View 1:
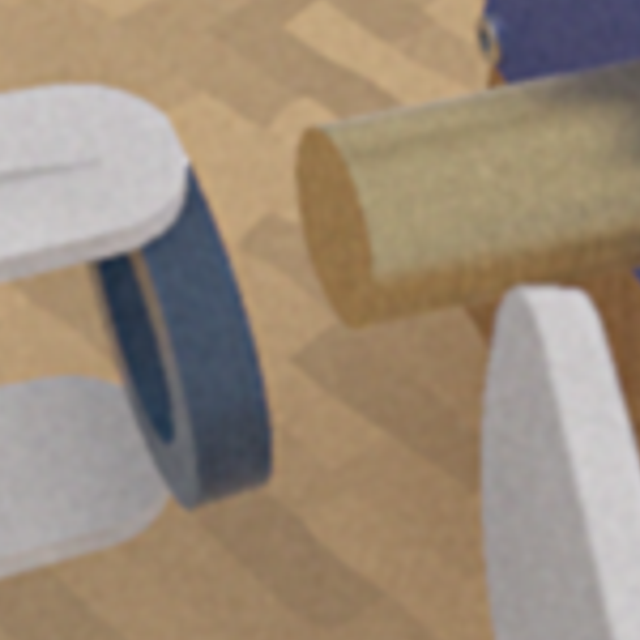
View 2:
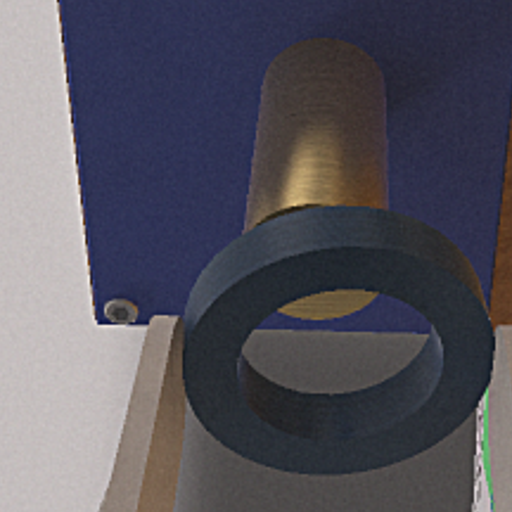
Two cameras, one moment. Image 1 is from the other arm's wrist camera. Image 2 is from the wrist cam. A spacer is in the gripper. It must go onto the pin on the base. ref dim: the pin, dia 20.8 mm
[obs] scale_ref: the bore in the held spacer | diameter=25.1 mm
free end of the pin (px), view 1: (333,227)
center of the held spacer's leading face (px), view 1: (205,299)
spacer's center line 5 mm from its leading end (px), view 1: (157,313)
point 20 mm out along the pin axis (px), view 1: (146,267)
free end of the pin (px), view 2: (315,263)
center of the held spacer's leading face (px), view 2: (334,323)
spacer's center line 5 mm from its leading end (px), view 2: (338,351)
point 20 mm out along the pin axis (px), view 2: (309,370)
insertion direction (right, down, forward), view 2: [0.03, -0.53, 0.85]
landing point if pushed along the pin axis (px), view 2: (336,247)
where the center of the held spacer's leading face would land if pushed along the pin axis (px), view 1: (343,269)

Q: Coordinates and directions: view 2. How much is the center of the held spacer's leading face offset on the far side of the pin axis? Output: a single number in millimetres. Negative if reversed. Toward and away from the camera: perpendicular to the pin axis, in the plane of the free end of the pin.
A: -3
